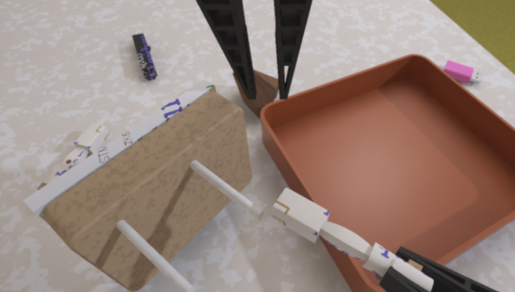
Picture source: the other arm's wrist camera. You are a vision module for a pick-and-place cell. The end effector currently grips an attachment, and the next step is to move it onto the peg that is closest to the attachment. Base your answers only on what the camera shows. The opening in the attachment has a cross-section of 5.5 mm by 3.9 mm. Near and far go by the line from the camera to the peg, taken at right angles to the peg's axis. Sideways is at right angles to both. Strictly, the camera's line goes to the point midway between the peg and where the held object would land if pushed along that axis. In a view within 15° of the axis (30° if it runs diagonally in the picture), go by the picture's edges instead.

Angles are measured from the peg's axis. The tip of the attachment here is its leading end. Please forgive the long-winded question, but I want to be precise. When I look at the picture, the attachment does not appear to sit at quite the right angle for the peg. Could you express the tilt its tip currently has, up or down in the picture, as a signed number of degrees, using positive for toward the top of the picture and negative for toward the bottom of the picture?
-6.2°

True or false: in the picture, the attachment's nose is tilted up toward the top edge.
False

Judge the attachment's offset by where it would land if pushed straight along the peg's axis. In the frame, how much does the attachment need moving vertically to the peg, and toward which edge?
8.4 mm, toward the bottom edge

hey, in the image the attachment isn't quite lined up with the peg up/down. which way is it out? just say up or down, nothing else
up

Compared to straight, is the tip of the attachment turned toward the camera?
Yes
